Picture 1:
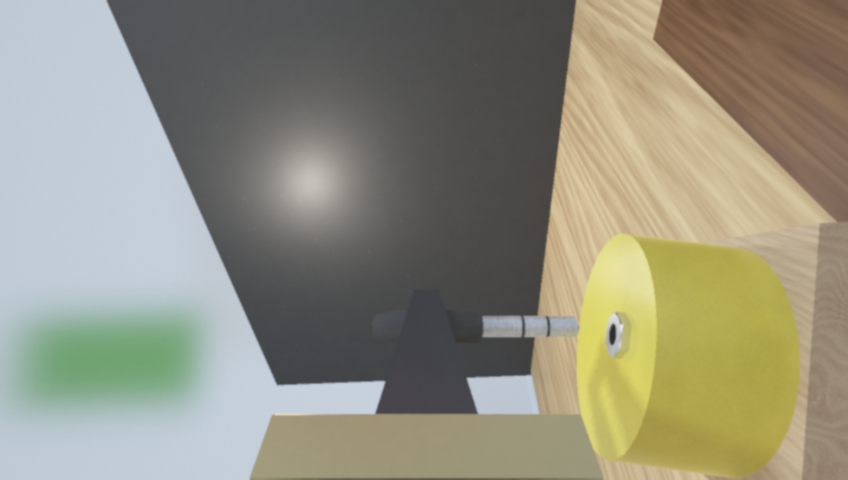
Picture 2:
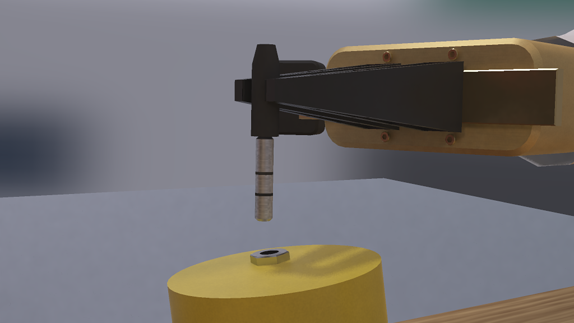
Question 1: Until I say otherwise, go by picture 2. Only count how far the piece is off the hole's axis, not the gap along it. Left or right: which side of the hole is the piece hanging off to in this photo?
left
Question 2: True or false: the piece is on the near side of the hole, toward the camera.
False
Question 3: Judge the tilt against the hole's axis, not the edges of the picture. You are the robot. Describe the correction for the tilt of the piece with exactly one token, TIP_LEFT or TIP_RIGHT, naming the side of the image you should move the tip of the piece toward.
TIP_RIGHT
